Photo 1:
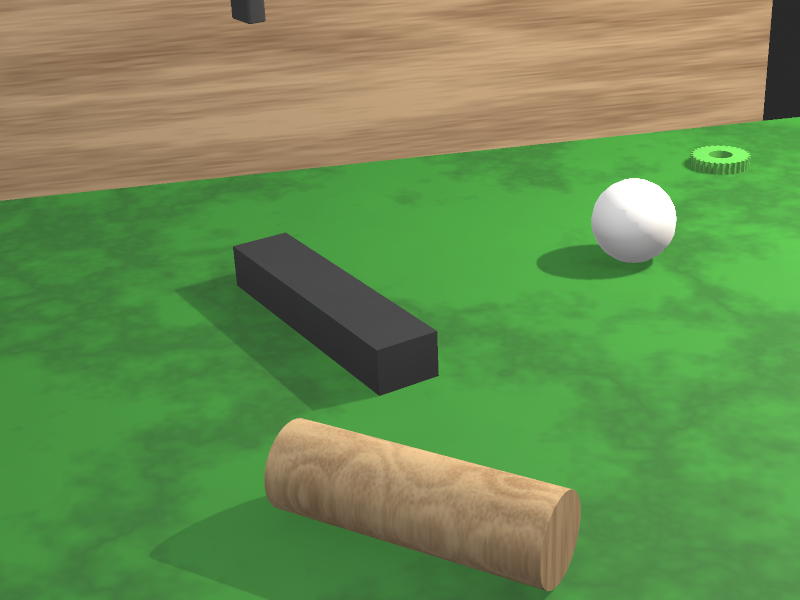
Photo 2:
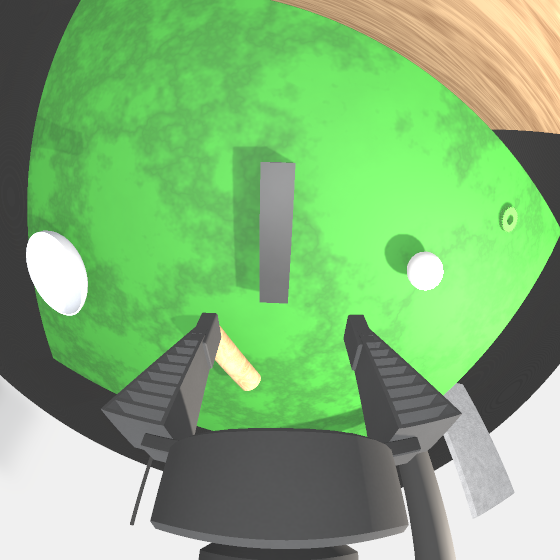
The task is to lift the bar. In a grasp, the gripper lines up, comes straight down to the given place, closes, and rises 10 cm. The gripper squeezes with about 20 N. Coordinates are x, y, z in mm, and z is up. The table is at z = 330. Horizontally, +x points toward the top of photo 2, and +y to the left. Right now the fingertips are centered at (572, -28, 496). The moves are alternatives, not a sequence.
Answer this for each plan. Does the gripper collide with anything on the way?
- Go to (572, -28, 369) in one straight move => No.
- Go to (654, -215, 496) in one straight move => No.
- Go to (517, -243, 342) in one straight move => Yes.
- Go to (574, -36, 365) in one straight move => No.
